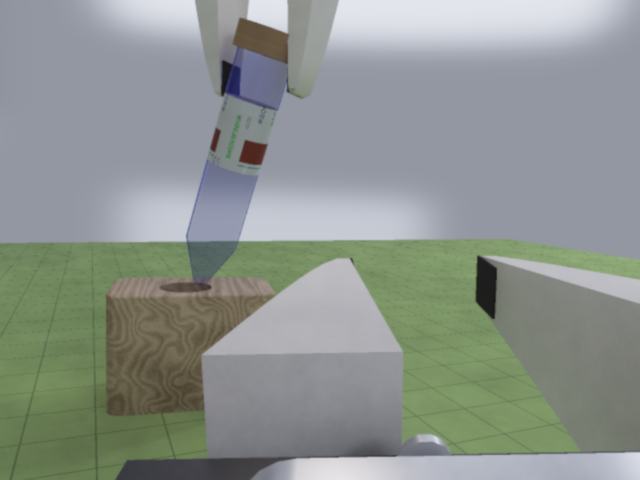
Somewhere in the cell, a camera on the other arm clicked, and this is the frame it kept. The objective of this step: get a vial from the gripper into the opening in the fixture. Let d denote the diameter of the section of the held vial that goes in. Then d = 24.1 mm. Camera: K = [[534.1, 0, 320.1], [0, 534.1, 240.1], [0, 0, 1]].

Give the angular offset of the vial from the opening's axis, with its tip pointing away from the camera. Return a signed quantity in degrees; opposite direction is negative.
13.6
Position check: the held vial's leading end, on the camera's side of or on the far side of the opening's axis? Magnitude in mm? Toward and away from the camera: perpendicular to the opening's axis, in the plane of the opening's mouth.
Hard to tell from this view: probably between 24.0 mm to the camera's side and 13.0 mm to the camera's side. A closer look or another angle would help.
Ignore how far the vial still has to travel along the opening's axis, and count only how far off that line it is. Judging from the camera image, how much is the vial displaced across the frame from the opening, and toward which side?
6.7 mm toward the right
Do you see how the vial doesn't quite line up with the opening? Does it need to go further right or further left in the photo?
It needs to go further left.
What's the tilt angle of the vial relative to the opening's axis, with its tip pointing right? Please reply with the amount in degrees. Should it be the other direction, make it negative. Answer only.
-13.5
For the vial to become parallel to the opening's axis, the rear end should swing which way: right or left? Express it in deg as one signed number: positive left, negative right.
13.5
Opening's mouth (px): (185, 287)
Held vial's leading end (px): (199, 282)
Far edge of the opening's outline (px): (186, 282)
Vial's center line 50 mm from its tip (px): (227, 185)
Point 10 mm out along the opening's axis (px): (186, 268)
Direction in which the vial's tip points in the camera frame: [-0.32, 0.91, 0.27]
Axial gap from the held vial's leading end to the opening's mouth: 6.2 mm
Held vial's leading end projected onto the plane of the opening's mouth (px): (199, 295)
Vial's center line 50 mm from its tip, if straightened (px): (201, 178)
